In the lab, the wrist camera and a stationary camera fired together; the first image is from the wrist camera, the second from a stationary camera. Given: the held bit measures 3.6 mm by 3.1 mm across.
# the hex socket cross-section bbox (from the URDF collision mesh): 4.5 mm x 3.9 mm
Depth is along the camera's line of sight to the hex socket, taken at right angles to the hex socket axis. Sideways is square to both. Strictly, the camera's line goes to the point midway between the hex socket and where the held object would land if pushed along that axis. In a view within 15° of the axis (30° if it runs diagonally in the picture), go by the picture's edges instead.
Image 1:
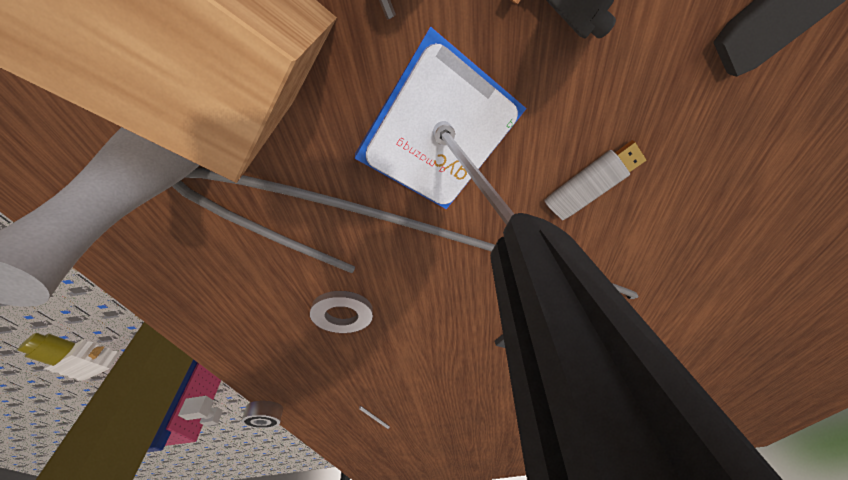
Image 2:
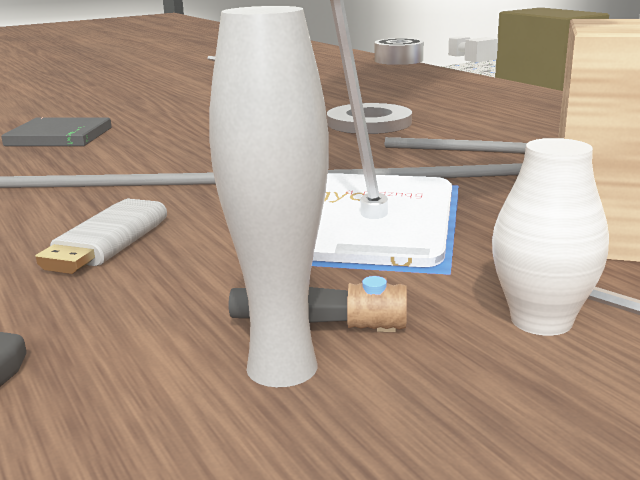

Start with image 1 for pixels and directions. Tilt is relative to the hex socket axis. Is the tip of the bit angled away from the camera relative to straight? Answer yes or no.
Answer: no
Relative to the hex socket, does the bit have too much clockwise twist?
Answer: No.
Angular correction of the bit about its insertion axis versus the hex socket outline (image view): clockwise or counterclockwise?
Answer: clockwise
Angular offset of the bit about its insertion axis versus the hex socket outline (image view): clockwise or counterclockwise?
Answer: counterclockwise
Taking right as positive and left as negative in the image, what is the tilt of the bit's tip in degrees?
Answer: -3°
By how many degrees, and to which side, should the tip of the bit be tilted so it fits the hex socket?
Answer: 3° to the right
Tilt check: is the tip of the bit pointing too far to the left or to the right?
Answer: left
